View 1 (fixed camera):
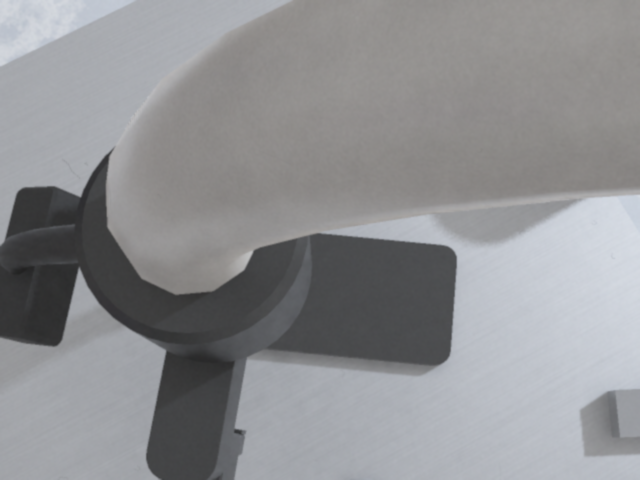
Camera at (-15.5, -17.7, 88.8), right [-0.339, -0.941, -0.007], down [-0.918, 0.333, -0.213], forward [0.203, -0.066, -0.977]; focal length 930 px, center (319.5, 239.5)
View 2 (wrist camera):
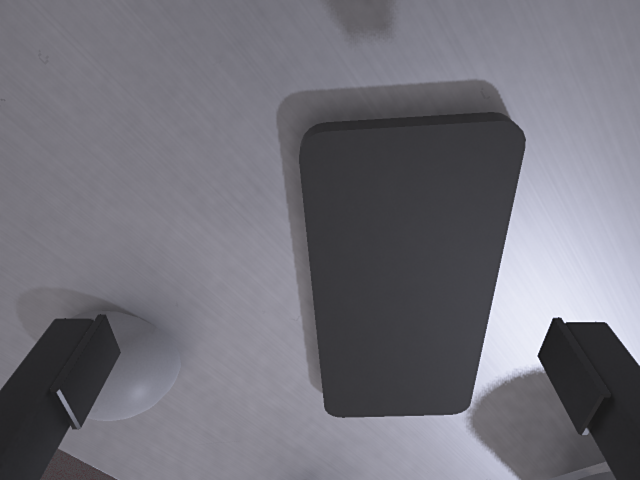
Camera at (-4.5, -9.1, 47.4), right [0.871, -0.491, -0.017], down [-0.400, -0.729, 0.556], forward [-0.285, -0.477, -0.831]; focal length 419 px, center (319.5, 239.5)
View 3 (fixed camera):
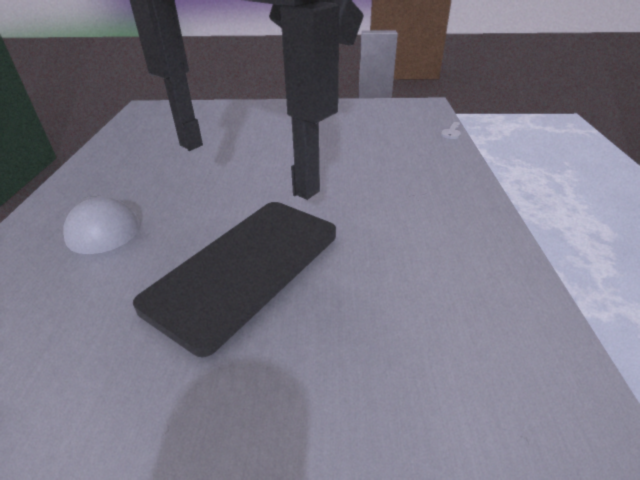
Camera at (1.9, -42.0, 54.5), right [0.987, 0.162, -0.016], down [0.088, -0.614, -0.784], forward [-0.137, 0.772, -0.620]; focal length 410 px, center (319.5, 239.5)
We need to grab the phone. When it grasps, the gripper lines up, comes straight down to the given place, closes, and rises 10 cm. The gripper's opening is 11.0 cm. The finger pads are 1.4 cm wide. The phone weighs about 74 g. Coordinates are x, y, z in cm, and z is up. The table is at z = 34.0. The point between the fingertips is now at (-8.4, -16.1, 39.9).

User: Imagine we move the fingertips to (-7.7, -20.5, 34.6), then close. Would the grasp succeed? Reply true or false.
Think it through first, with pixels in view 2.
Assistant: Open fingertips: (259, 300) and (530, 301)
Their height above the table: 0.6 cm
Way in: clear.
The fingers overlap it by 0.3 cm from their tips.
Width at the pads: 7.1 cm
Once gripped, the pads press on it head-on.
Weight: about 74 g
Center of mass: (400, 299), 0.0 cm horizontally from the middle of where it's gripped
The pads can hold that.
Answer: true

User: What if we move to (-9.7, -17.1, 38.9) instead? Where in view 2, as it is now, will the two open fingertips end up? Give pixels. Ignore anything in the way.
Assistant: (118, 344) and (489, 347)

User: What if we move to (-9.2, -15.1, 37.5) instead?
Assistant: (103, 265) and (472, 266)

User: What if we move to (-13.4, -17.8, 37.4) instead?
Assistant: (76, 360) and (382, 362)
